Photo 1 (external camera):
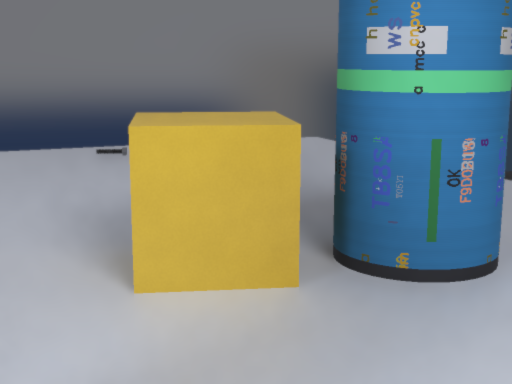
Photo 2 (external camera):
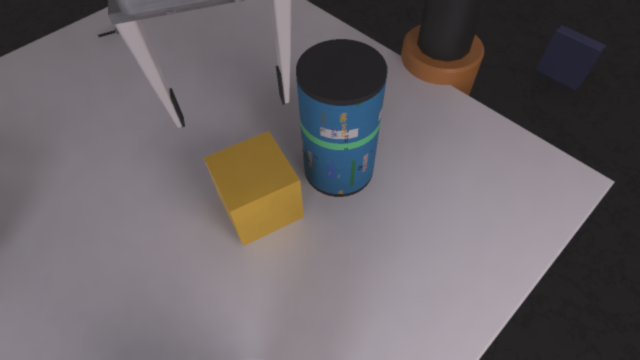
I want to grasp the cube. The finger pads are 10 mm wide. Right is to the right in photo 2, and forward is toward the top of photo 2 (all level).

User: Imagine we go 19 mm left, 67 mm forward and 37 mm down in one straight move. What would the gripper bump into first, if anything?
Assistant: Nothing
